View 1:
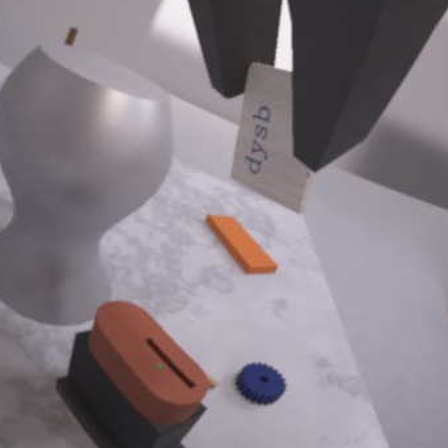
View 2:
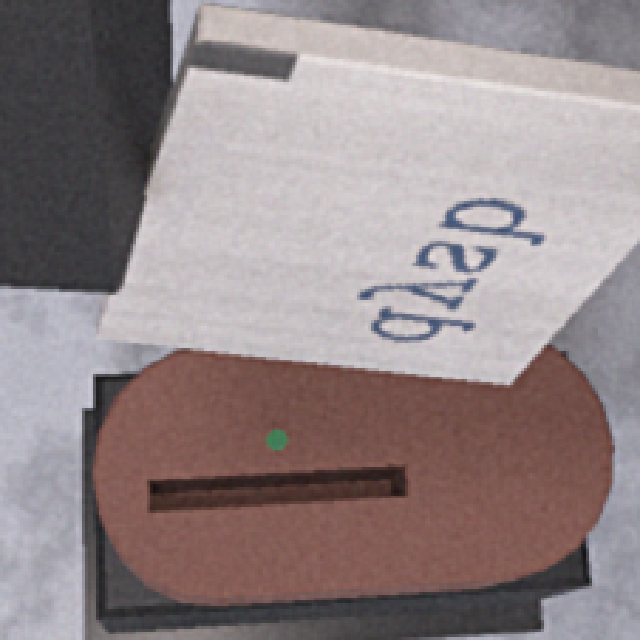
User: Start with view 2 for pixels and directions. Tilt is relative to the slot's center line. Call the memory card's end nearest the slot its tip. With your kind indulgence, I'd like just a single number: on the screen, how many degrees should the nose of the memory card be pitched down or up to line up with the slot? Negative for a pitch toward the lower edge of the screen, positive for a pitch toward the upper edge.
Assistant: +11°

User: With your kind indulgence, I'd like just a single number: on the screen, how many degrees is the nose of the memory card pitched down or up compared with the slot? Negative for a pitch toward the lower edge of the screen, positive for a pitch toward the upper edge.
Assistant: -11°

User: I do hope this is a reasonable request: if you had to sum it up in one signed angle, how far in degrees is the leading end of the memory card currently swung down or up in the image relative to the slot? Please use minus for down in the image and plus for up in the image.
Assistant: -11°

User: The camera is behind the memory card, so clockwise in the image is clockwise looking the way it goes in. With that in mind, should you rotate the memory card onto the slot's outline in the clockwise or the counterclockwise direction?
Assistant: Rotate it in the counterclockwise direction.

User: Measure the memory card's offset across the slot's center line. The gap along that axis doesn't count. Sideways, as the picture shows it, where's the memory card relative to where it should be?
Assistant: Too far left

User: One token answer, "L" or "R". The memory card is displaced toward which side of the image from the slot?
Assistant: L

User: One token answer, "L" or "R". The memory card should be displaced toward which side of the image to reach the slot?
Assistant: R

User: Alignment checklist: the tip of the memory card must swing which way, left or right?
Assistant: right

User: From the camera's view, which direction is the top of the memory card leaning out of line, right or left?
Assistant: Right

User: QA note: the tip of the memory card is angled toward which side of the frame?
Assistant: Left
